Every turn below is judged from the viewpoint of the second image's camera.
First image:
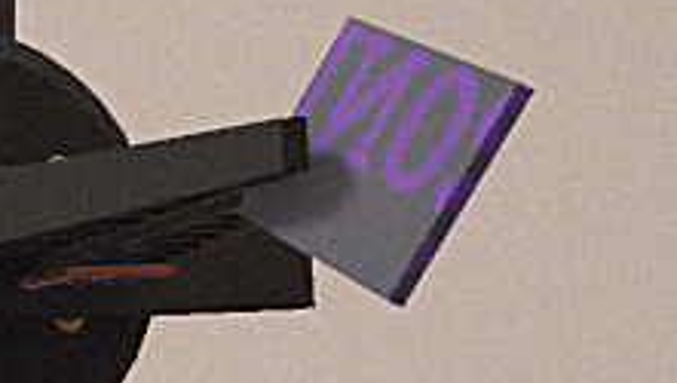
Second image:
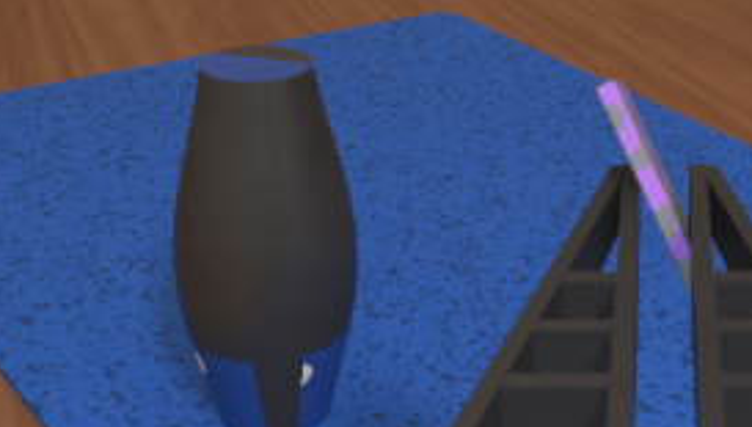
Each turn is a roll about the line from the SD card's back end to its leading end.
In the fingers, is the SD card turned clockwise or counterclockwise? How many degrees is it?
Counterclockwise, 25°
